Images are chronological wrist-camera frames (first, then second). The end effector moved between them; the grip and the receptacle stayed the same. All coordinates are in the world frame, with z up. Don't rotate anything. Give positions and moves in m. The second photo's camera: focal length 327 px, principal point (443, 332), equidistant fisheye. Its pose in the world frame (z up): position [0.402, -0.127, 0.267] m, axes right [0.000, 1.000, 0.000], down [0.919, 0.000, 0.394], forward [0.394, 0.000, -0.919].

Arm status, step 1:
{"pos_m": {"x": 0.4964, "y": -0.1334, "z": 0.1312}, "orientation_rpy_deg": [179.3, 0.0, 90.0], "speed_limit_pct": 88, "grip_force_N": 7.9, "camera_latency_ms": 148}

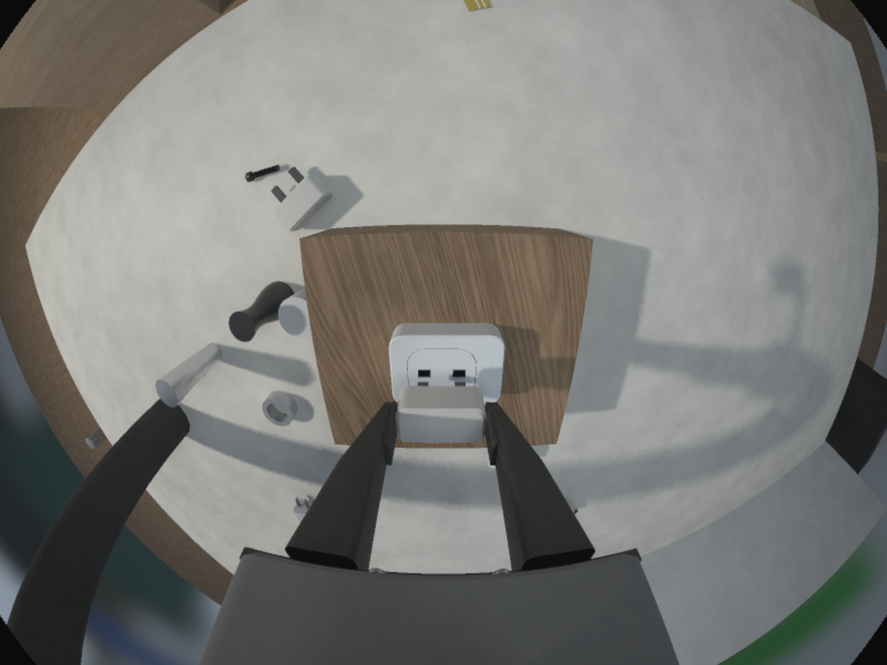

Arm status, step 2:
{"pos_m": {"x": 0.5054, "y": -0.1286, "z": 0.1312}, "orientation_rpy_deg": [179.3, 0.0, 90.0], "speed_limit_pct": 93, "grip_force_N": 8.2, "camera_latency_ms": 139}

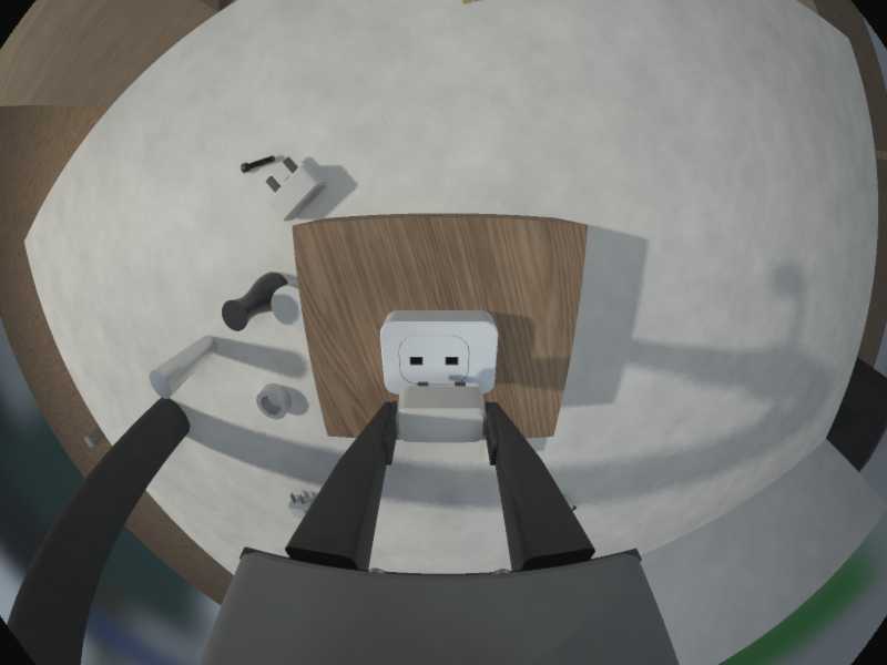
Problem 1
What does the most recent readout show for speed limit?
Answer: 93%
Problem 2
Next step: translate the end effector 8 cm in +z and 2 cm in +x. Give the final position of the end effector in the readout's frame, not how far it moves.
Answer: {"x": 0.5254, "y": -0.1286, "z": 0.2112}
